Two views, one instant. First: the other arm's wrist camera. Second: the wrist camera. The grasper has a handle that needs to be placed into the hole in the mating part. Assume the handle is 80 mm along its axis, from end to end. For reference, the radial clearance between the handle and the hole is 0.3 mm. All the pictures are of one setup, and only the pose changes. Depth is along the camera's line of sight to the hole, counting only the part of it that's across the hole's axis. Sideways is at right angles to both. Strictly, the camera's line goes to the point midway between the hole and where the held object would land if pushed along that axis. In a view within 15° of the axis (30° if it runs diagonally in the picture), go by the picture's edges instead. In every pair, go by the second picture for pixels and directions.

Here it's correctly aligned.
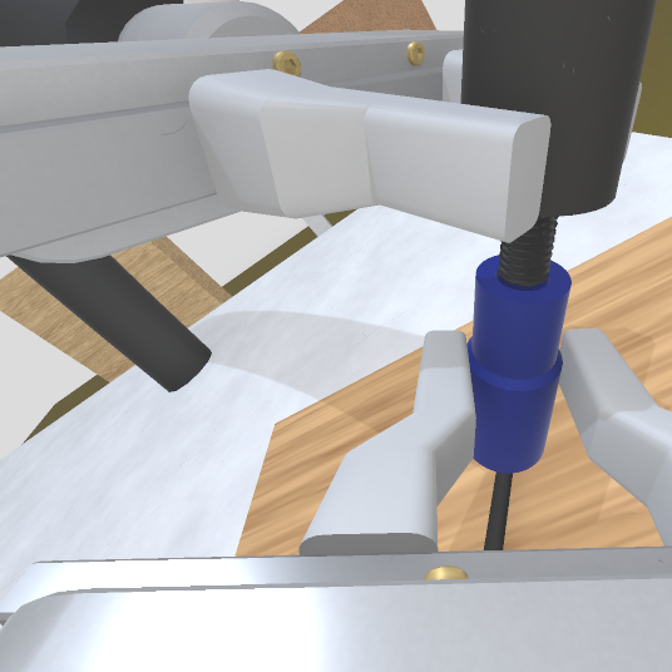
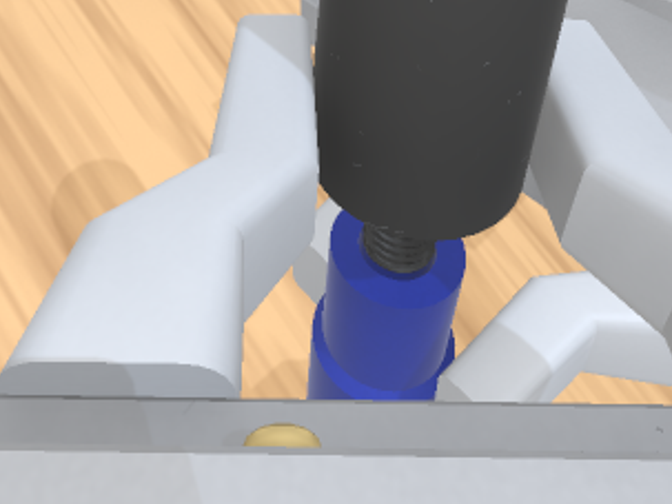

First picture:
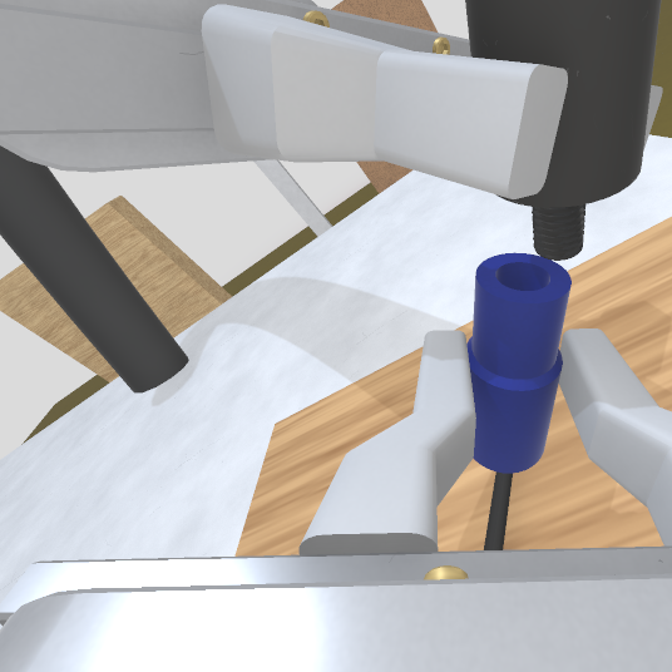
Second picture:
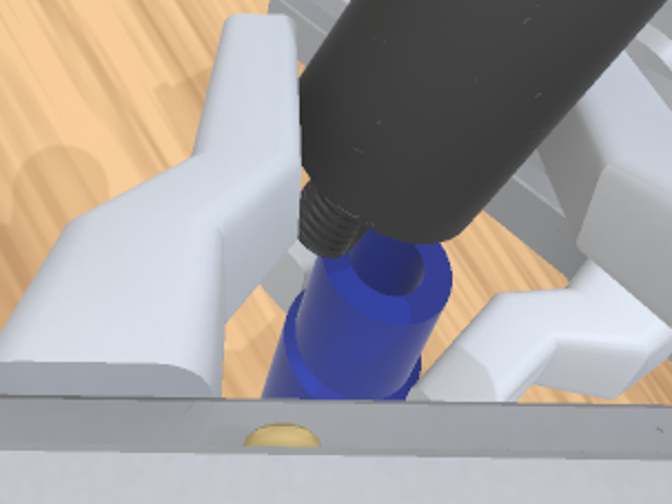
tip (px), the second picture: (320, 226)

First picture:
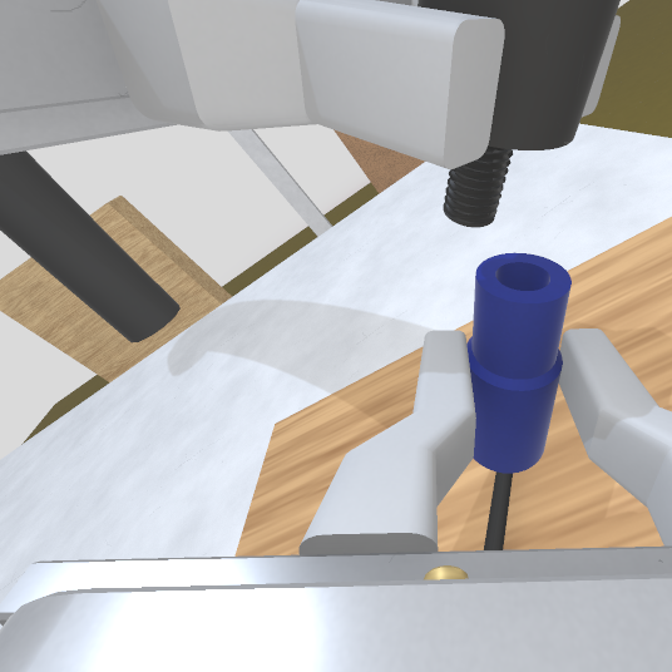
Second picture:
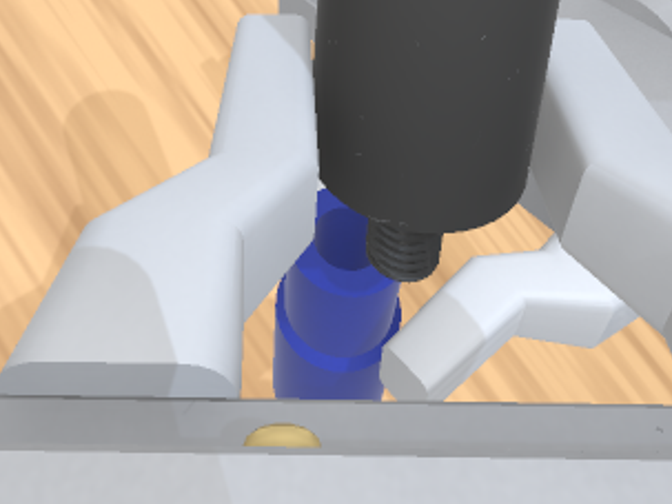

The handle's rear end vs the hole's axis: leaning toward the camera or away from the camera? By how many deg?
11 degrees away
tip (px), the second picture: (401, 253)

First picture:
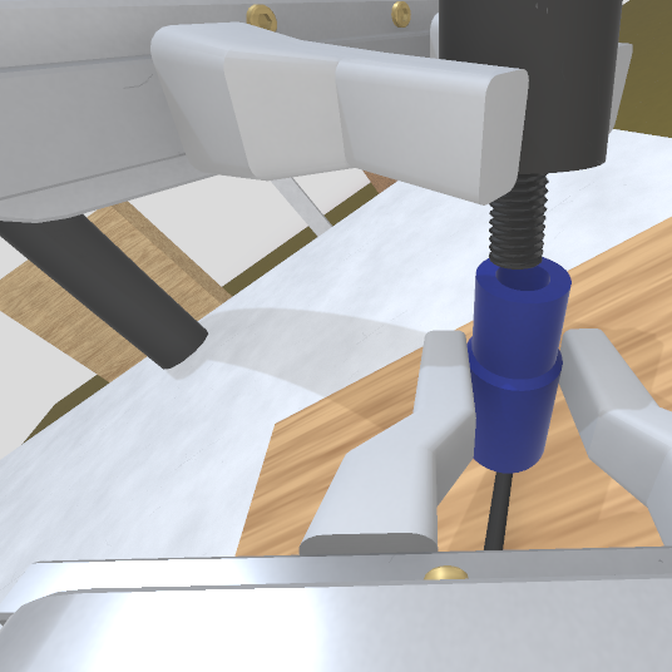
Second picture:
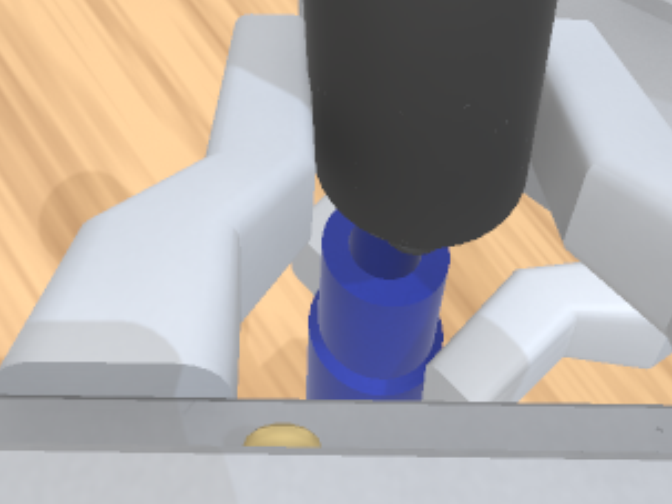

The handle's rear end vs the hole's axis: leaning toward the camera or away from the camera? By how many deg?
7 degrees toward
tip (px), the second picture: (413, 223)

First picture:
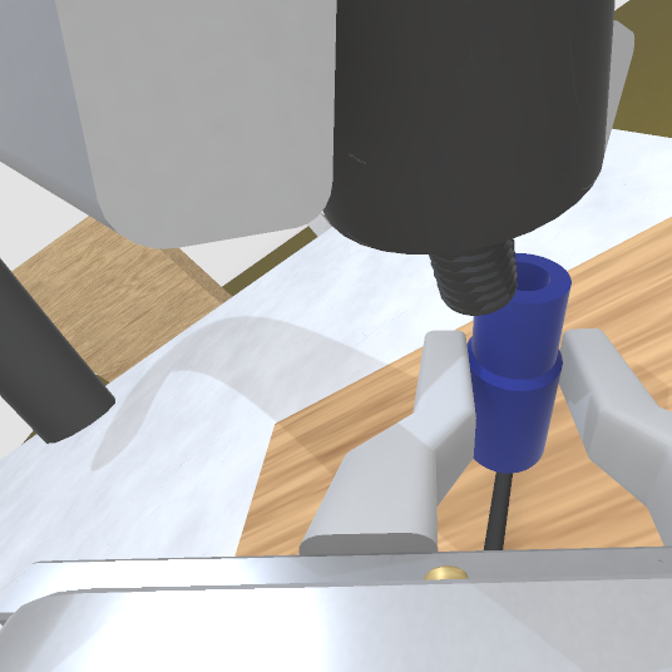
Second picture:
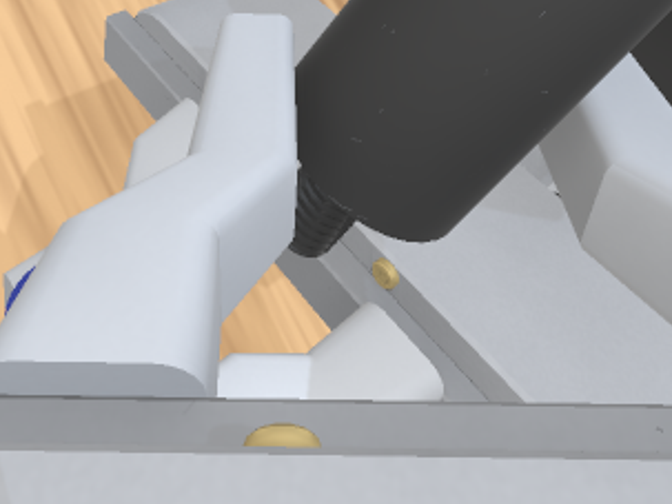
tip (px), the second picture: (299, 225)
